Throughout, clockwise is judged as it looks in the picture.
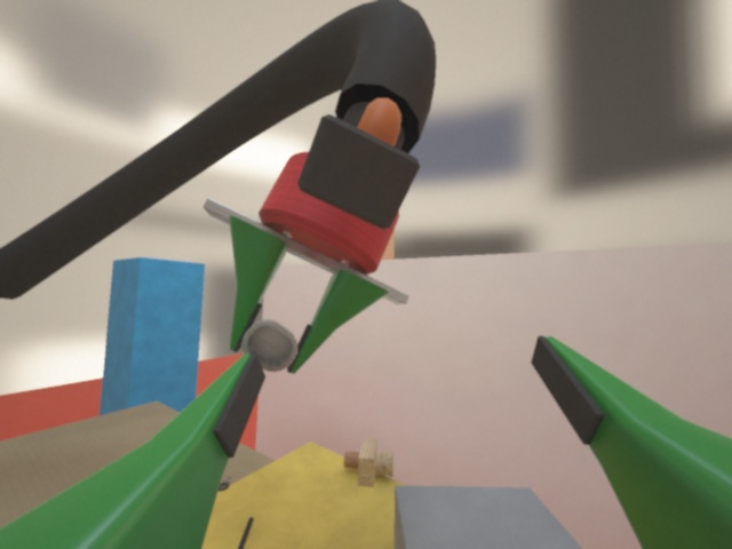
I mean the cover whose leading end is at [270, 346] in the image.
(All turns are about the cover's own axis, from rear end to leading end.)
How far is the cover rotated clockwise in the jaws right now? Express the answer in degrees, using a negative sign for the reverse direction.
12
